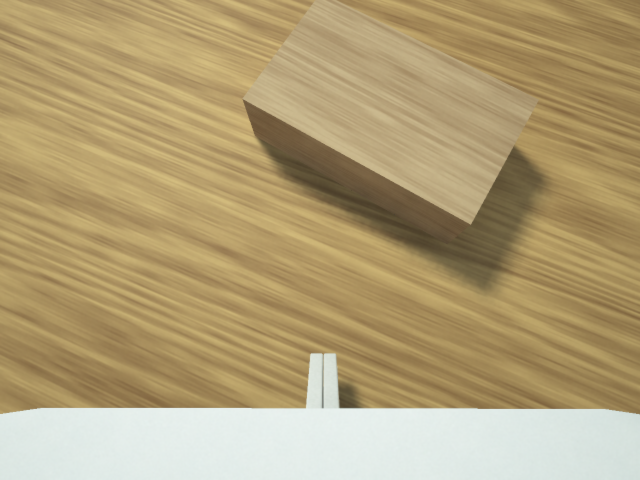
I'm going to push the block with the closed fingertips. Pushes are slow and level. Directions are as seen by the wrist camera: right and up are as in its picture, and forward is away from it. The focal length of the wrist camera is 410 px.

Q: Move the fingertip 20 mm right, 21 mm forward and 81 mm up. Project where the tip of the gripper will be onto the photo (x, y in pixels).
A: [376, 145]

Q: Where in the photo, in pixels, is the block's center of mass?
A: [384, 119]

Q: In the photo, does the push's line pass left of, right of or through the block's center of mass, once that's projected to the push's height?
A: Through it

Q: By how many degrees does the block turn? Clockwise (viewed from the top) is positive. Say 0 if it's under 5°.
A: 0
